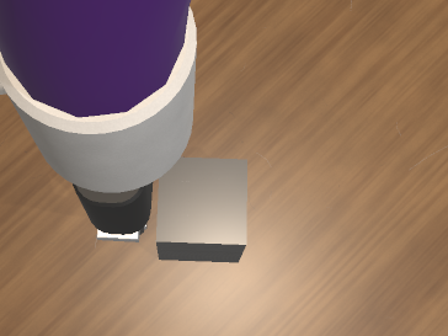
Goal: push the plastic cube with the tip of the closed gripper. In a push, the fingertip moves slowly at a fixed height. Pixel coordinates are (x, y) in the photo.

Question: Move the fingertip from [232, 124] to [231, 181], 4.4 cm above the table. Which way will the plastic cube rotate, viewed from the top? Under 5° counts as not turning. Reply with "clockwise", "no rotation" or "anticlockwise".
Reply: clockwise
